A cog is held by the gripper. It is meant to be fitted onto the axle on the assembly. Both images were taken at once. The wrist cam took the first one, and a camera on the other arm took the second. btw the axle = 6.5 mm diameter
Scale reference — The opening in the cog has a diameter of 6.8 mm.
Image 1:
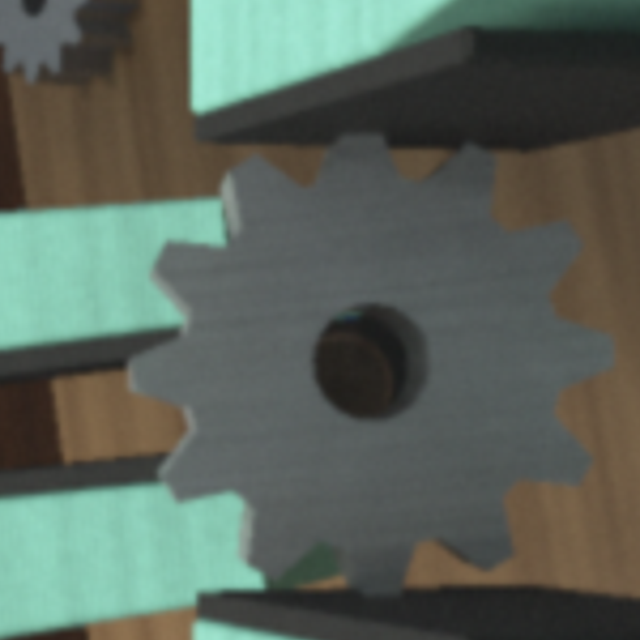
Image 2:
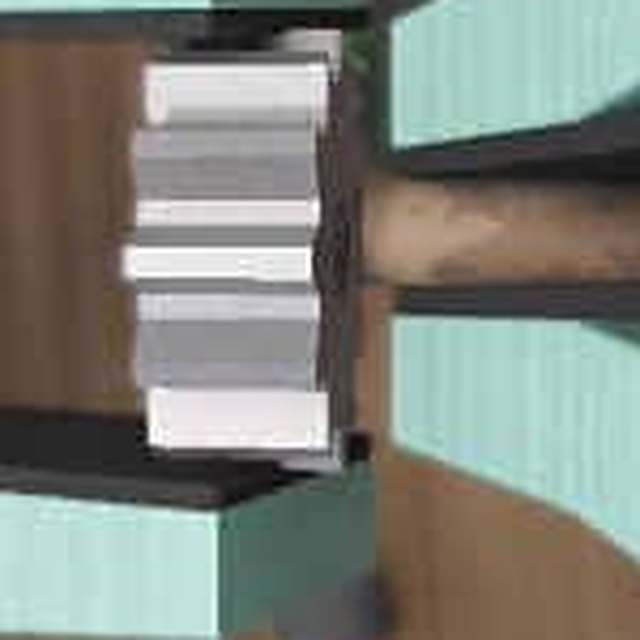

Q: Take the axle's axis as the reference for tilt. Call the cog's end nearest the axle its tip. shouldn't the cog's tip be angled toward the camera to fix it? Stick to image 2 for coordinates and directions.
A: no
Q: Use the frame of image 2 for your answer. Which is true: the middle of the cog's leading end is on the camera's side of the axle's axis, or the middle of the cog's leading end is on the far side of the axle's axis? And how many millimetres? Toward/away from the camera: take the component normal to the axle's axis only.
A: 0.8 mm to the far side
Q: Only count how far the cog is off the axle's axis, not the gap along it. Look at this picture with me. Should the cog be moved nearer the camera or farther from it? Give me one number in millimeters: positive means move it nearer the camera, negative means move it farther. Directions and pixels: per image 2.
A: +0.8 mm
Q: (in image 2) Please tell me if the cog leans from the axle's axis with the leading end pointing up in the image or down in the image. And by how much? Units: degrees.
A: 0°
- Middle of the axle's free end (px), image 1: x=340, y=384
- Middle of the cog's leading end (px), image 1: x=352, y=366
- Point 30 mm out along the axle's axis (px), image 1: x=359, y=375
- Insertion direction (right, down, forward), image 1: [0.13, 0.00, 0.99]
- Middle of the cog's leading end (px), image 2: x=342, y=251
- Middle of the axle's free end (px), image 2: x=357, y=234
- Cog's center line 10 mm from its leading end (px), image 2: x=185, y=250
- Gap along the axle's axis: 1.0 mm
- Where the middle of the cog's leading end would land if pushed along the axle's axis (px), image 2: x=358, y=251
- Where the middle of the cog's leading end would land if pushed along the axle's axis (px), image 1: x=352, y=366
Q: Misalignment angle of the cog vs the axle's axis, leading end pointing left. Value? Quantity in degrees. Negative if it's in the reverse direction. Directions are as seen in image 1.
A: 4
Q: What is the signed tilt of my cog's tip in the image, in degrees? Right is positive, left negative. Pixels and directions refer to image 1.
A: -4°
